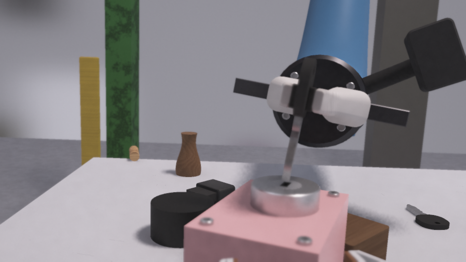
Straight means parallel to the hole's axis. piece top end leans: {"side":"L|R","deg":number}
{"side":"R","deg":8}

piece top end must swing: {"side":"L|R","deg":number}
{"side":"L","deg":8}

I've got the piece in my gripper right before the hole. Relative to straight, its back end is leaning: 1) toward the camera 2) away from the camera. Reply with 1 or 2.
2
